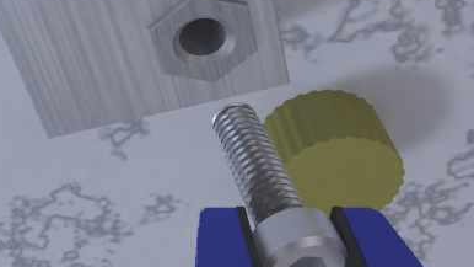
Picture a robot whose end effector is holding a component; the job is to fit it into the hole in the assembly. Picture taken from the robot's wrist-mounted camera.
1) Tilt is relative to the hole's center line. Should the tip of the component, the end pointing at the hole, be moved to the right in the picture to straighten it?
Yes
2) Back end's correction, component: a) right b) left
b
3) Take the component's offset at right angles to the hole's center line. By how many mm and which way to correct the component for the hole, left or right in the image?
1.3 mm left
